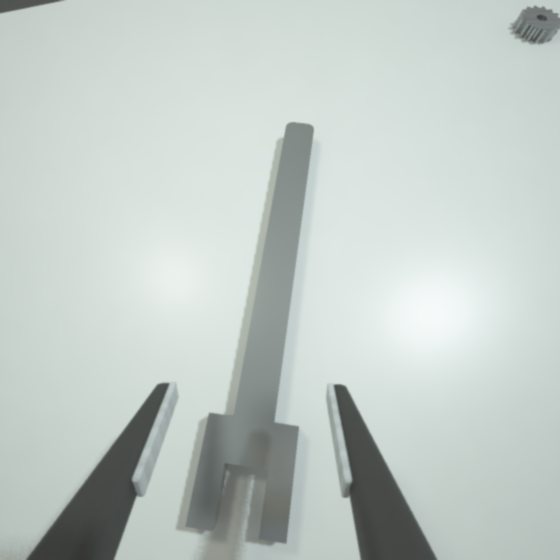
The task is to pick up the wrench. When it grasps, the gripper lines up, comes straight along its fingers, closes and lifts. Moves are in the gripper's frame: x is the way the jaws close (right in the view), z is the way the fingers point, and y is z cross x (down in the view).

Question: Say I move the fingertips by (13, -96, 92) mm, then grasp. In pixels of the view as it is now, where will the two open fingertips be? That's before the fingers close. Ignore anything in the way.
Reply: (225, 127) and (342, 129)

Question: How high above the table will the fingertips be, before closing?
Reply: 87 mm

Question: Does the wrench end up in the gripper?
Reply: No.

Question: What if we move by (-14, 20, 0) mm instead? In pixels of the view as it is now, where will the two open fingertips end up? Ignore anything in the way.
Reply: (151, 421) and (291, 422)

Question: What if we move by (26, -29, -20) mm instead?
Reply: (229, 371) and (420, 373)

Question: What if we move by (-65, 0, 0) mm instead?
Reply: (22, 387) and (172, 388)

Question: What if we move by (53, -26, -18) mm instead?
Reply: (310, 375) and (494, 377)

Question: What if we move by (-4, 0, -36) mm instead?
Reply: (137, 471) and (329, 473)

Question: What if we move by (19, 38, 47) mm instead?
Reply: (239, 375) and (343, 376)

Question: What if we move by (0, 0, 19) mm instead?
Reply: (188, 359) and (321, 360)

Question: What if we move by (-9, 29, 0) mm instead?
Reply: (166, 434) and (301, 434)
